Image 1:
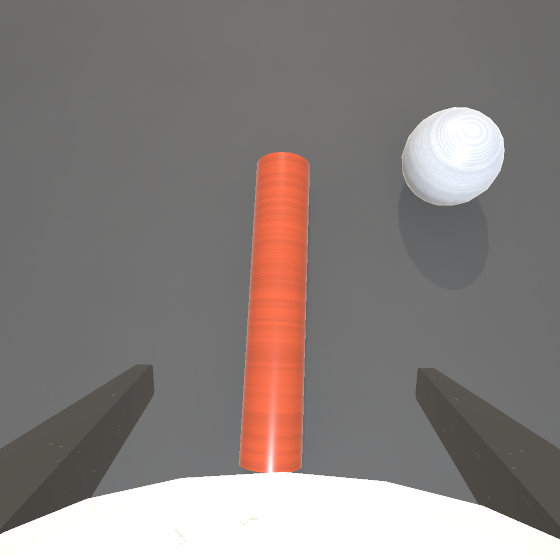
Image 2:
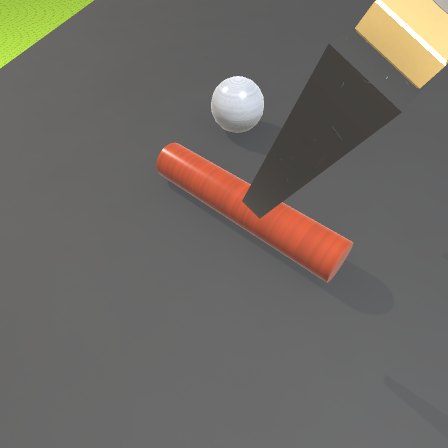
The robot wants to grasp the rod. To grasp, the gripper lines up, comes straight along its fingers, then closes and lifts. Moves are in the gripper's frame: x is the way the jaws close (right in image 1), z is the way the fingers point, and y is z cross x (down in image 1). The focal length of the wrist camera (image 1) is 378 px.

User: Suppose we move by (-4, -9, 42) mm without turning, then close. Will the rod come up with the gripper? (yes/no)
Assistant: no

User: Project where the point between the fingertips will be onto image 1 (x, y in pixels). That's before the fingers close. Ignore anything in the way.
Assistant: (275, 309)

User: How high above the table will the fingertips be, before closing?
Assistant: 26 mm
